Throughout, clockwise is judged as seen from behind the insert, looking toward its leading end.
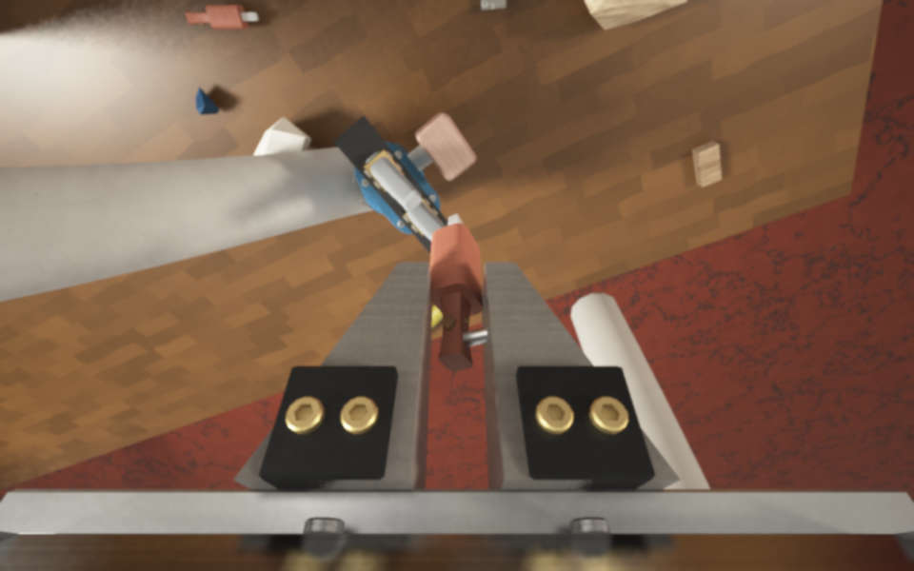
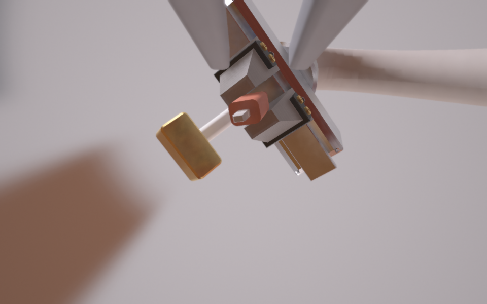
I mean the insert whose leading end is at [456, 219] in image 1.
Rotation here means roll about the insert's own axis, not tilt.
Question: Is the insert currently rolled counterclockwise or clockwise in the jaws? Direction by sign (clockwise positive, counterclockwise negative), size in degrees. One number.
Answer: -26
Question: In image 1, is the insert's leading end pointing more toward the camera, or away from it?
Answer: away
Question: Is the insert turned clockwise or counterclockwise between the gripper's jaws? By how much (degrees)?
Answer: 26° counterclockwise
